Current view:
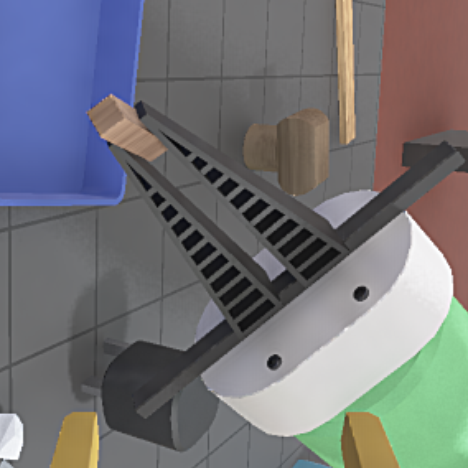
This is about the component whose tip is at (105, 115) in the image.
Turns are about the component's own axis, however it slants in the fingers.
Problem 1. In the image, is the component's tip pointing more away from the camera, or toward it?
Toward
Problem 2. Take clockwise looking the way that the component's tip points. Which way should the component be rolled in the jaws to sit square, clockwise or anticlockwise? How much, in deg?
6° clockwise
